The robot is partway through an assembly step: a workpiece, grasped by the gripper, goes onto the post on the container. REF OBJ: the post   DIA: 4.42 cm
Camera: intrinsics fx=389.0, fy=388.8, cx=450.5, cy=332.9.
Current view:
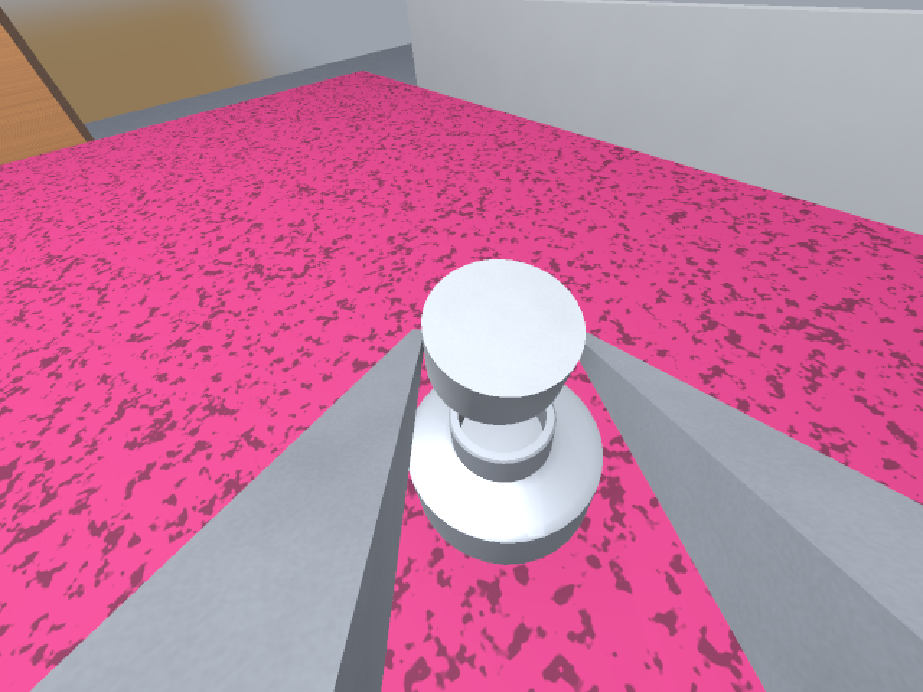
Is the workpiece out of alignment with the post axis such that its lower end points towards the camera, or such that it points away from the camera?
Away

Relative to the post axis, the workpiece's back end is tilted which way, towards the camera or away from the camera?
Towards

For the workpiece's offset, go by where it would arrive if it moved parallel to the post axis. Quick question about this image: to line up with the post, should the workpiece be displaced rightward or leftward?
It should be displaced rightward.

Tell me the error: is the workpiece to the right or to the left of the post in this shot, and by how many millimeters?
To the left, 2.2 millimeters

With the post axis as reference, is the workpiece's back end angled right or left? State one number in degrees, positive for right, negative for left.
6

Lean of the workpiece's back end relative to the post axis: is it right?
Yes

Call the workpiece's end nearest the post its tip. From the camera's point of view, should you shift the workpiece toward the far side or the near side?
The near side

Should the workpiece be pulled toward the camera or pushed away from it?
pulled
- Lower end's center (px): [495, 357]
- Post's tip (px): [501, 411]
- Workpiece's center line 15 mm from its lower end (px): [499, 335]
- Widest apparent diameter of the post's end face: 104 px
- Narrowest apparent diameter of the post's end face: 88 px
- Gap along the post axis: 32.9 mm
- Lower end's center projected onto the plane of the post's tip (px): [496, 409]
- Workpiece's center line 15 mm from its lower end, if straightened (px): [494, 327]
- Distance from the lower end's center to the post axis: 2.6 mm
